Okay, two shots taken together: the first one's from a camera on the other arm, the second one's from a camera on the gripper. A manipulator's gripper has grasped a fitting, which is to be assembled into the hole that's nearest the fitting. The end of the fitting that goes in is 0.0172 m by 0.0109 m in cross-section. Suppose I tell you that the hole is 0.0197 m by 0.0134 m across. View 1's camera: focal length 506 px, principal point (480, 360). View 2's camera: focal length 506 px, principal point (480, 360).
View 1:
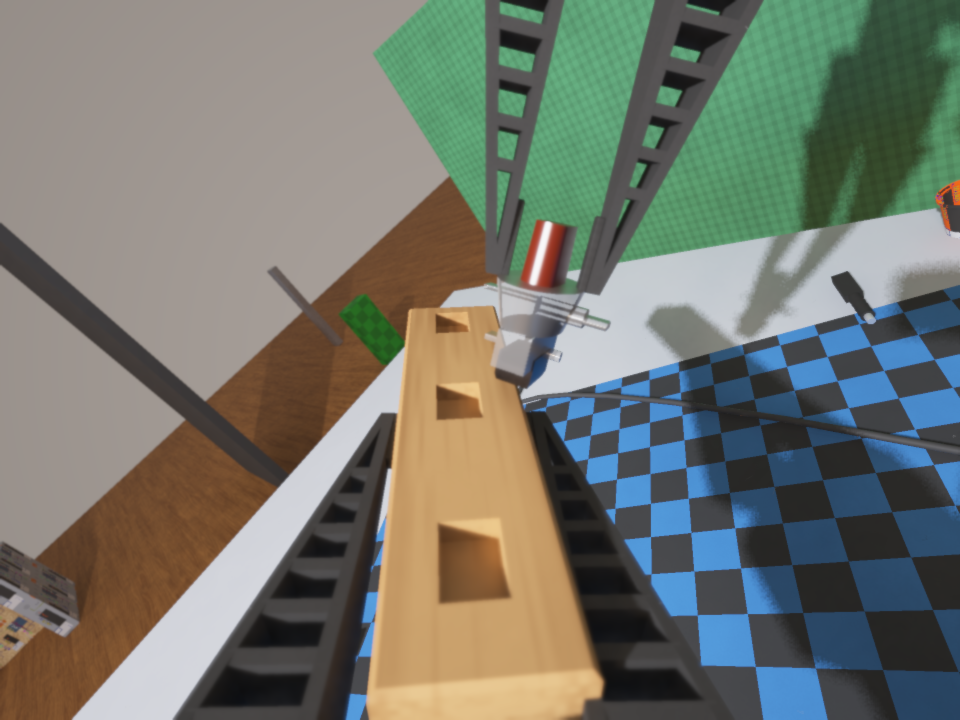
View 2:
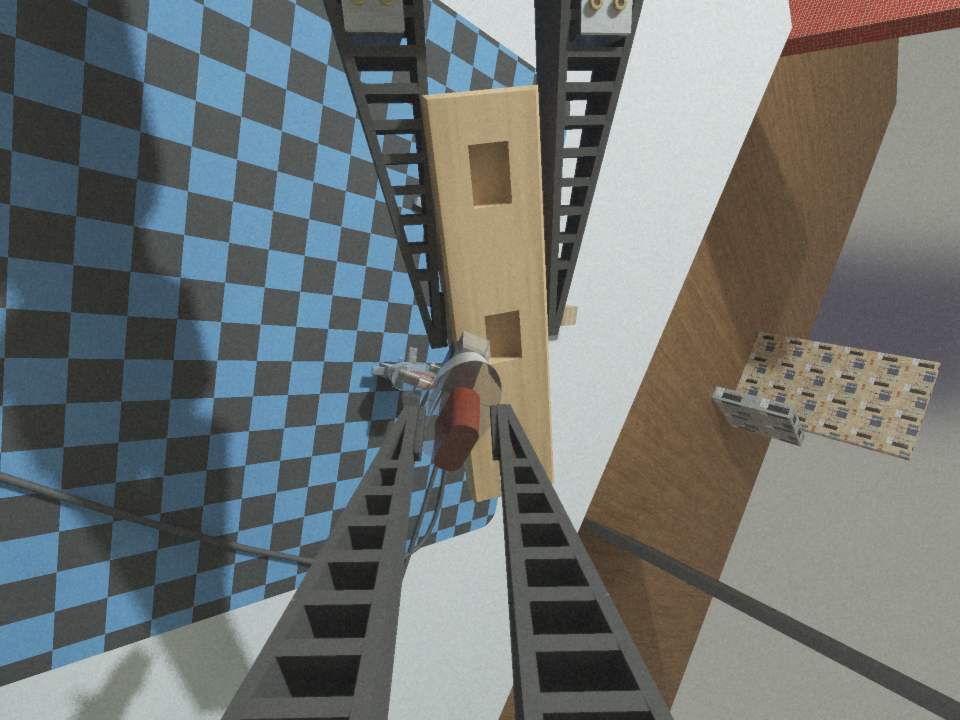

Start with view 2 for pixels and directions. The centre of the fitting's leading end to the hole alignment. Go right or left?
Right
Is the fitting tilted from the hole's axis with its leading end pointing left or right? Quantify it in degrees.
Right, 12 deg
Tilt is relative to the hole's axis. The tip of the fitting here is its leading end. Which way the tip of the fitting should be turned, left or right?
It should be turned to the left.
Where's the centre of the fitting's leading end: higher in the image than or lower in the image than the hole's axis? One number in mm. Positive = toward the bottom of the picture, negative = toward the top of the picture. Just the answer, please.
+5.7
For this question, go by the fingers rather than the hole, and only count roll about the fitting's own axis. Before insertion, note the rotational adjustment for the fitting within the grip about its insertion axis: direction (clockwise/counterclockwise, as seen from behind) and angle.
Counterclockwise, 25°
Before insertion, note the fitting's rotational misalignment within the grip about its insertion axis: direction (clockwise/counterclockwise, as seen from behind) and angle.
Clockwise, 25°
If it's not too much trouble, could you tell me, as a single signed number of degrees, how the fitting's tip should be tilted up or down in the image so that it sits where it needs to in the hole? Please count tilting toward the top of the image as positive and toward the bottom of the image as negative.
-9°
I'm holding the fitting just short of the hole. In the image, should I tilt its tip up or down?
Down
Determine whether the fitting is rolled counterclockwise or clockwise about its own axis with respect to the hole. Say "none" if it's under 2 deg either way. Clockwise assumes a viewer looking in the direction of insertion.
Clockwise
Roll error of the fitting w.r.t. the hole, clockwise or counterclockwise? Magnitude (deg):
Clockwise, 29 deg
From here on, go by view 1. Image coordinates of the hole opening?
(458, 400)
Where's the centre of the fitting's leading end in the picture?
(519, 377)
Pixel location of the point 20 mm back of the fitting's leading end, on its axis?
(535, 314)
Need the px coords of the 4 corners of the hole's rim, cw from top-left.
(436, 384), (478, 382), (483, 417), (436, 420)
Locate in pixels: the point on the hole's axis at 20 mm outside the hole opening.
(456, 339)
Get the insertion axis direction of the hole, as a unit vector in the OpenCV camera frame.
[0.01, 0.88, 0.47]
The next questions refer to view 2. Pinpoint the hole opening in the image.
(503, 337)
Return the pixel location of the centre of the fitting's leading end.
(458, 360)
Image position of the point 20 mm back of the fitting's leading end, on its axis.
(457, 393)
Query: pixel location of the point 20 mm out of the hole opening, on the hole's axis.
(520, 358)
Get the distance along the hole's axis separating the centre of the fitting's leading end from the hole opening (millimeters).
4.5 mm
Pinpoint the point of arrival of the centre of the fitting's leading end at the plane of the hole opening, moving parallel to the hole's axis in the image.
(456, 356)
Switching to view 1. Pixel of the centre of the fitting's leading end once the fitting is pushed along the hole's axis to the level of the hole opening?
(519, 390)
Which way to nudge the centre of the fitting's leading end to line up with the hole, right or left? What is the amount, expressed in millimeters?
Left, 18.4 mm
